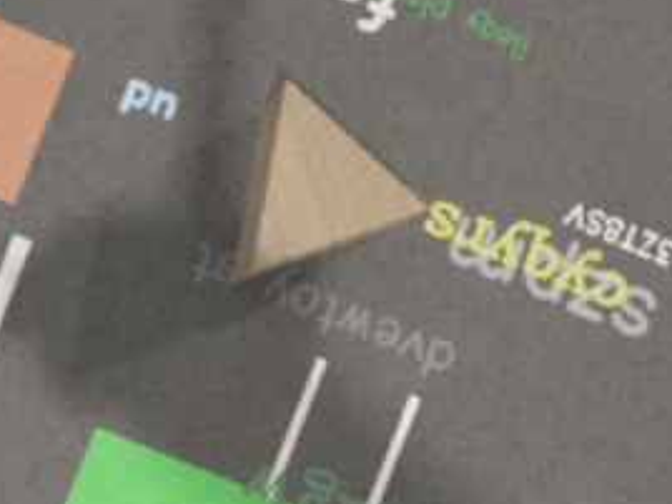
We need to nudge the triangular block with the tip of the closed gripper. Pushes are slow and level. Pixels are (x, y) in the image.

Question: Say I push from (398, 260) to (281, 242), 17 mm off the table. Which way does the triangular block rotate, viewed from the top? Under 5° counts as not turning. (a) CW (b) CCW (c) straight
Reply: a
